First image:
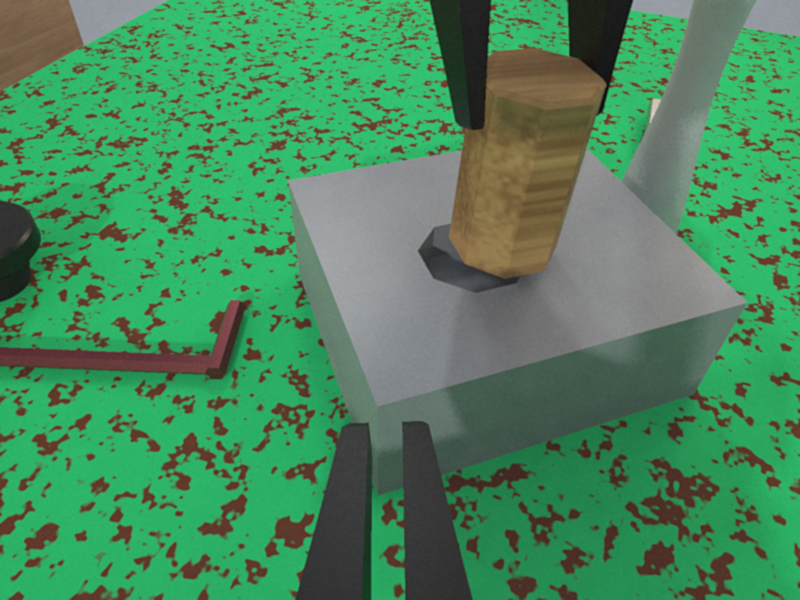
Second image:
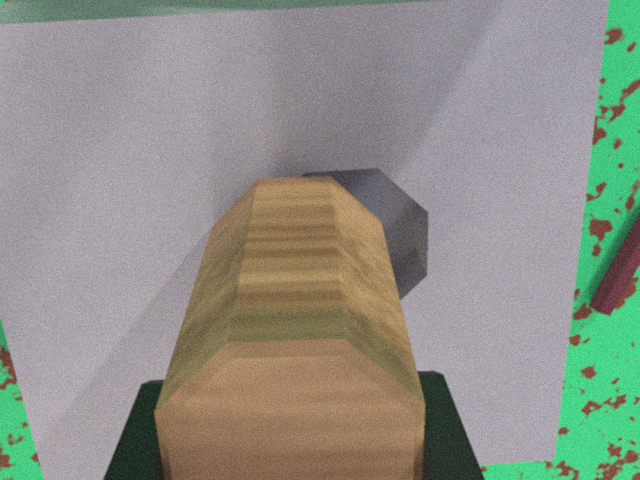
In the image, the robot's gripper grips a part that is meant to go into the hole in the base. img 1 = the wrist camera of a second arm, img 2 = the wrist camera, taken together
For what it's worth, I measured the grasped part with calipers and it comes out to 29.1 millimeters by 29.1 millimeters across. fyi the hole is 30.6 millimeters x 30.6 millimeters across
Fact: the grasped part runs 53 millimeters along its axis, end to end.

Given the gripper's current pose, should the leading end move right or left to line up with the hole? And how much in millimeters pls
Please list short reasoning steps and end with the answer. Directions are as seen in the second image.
Leading end at (297, 252), hole at (344, 250)
Gap along the axis ≈ 1.8 mm
Pushed straight in, it lands at (297, 248)
Its miss has a component of 45.7 px left
Scale that way ≈ 5.54 px/mm
Offset = 45.7 / 5.54 = 8.2 mm
Answer: right, 8.2 mm

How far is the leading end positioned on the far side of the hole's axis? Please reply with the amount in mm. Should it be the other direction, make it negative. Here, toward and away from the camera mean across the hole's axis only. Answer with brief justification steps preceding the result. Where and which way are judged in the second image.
The second image: leading end at (297, 252), hole at (344, 250)
The first image: leading end at (501, 245), hole at (473, 253)
Let g be the gap along the axis, d the offset away from the second image's camera, and s the offset to the right in the second image
s ≈ -8.3 mm
In the second image it looks -1.2 mm out along the axis: 0.44 g + 0.89 d + 0.07 s = -1.2
In the first image it looks 3.4 mm out along the axis: 0.76 g + 0.54 d - 0.36 s = 3.4
Solving: g = 1.6 mm, d = -1.5 mm
Answer: -1.5

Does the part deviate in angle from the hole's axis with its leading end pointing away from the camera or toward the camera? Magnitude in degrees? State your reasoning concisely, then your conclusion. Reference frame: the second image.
If it were straight, the part would be seen about 26° from end-on
It's seen about 26° from end-on
Its back end leans 26 - 26 = 0°
Answer: 0°

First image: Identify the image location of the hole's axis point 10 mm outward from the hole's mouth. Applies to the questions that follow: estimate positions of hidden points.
(477, 226)

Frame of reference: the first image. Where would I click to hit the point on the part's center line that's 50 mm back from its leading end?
(538, 83)

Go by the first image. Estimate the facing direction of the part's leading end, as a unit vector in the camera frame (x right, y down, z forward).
[-0.07, 0.71, 0.70]

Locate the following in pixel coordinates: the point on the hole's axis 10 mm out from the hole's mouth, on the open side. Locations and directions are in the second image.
(349, 276)

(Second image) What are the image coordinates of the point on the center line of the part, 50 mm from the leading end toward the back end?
(292, 443)

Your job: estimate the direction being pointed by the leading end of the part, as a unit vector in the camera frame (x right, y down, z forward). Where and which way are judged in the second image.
[-0.01, -0.41, 0.91]

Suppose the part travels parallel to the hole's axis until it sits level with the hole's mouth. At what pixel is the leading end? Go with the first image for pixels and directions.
(500, 250)

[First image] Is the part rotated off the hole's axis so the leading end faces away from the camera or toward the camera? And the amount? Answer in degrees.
toward, 1°

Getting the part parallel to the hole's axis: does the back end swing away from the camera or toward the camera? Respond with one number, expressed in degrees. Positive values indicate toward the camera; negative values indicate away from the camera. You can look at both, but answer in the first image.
1
